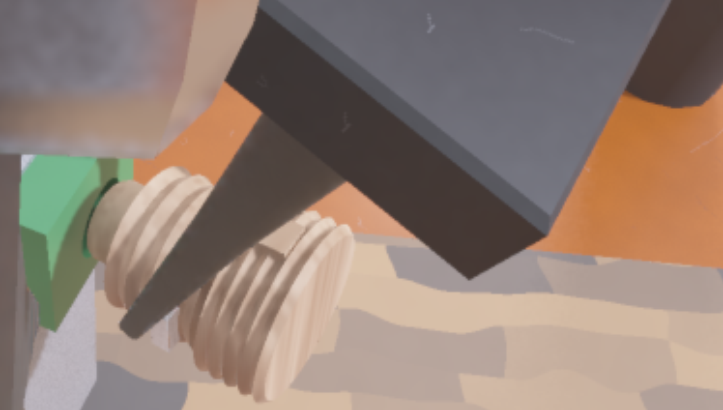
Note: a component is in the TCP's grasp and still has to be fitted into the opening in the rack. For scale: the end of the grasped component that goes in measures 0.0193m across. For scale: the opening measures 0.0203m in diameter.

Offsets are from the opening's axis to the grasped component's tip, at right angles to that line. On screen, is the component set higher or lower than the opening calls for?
higher
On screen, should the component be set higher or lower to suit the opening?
lower
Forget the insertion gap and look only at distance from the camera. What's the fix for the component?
Move it away from the camera.
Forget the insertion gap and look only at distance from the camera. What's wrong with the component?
Too close to the camera.
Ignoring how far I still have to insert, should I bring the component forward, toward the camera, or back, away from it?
I should bring it back.
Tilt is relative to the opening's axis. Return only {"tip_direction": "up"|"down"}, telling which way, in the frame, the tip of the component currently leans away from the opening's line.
{"tip_direction": "up"}
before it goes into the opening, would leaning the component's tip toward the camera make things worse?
no
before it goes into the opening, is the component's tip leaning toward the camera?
no
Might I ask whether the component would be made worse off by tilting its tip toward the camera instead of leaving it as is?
No
